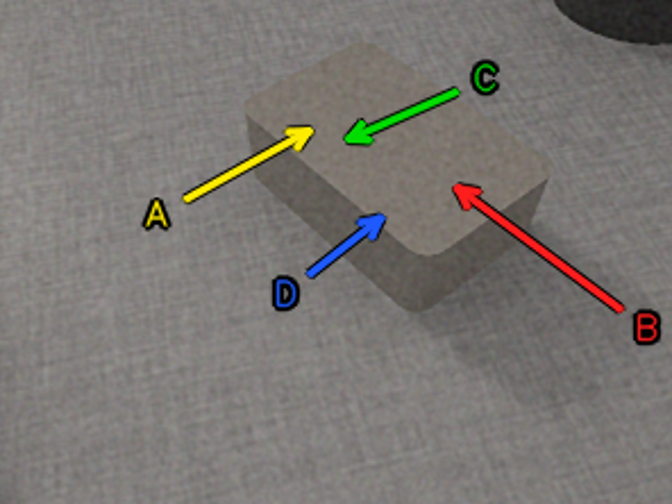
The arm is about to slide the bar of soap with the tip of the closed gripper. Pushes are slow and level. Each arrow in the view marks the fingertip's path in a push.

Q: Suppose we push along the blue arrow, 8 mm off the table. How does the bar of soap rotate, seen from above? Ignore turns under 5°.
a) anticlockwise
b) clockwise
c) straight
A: a
